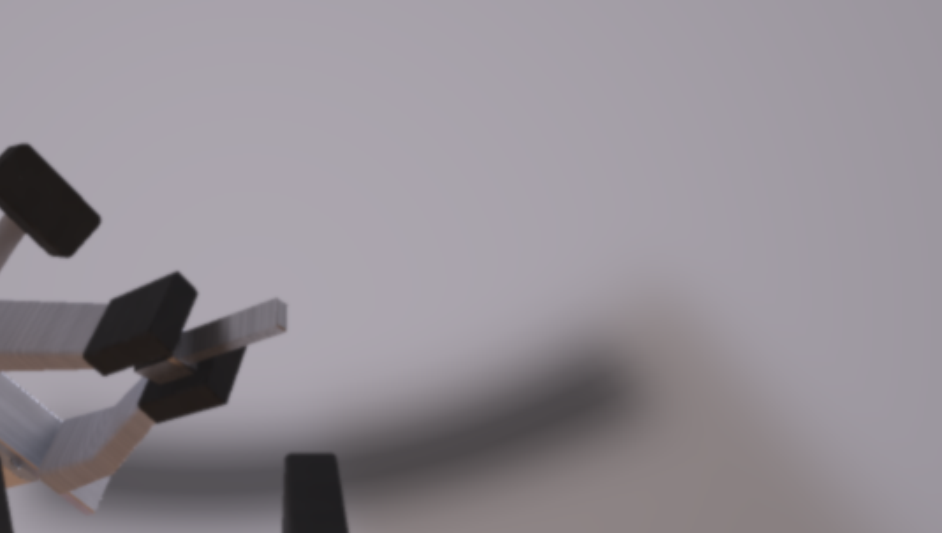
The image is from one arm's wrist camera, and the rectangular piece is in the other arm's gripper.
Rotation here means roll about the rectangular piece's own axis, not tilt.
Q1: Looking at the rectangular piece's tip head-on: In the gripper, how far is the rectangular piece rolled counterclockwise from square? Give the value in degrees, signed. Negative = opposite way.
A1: 18
